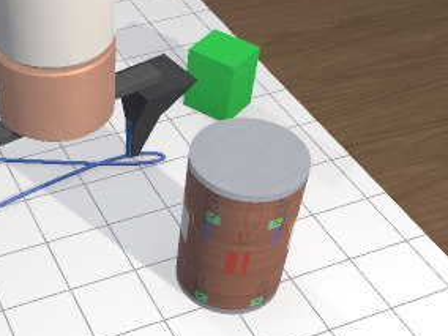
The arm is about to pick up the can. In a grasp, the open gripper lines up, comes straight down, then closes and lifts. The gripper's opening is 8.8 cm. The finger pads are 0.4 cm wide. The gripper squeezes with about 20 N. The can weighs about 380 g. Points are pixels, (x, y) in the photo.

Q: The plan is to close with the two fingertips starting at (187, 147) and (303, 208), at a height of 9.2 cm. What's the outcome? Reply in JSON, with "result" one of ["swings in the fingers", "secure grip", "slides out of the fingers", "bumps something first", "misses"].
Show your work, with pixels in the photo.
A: Way in: clear.
The fingers overlap it by 1.8 cm from their tips.
Width at the pads: 7.3 cm
Once gripped, the pads press on it head-on.
Weight: about 380 g
Center of mass: (237, 219), 0.3 cm horizontally from the middle of where it's gripped
The pads can hold that.
Answer: {"result": "secure grip"}
